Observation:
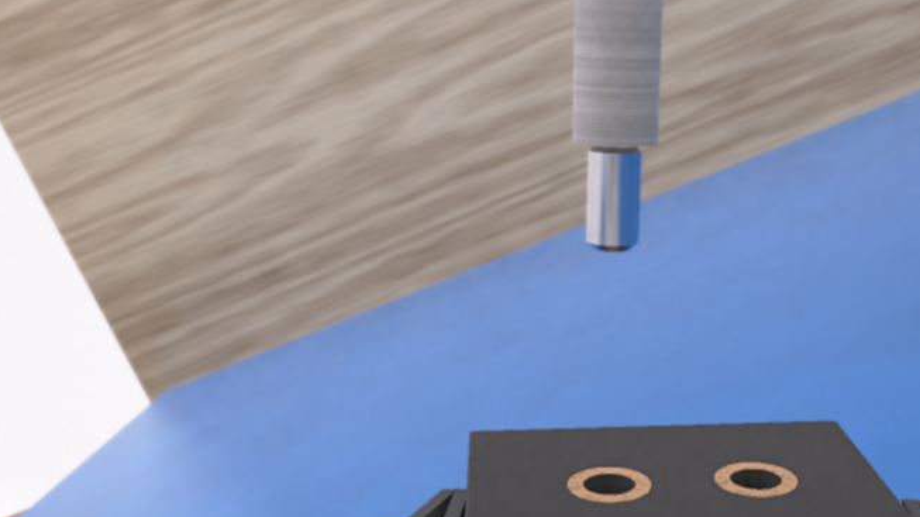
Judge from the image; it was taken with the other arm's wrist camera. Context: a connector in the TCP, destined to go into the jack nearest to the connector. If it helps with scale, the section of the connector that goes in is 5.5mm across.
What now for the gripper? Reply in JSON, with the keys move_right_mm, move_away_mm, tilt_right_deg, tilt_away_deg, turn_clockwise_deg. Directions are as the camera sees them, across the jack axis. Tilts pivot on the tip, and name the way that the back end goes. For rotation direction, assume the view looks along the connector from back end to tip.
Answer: {"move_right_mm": -0.1, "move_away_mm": 0.2, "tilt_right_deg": -1, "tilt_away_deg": -1, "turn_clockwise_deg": 0}

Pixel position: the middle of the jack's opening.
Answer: (609, 484)

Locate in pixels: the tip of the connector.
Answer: (612, 248)

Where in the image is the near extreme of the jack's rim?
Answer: (609, 495)

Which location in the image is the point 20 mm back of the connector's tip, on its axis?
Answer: (617, 51)

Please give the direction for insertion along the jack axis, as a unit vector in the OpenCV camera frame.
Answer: [-0.01, 0.95, 0.30]

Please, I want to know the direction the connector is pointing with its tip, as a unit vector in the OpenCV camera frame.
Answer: [-0.03, 0.96, 0.29]

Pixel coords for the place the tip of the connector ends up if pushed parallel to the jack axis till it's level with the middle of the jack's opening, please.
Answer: (610, 485)

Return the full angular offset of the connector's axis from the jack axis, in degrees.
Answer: 1 degree
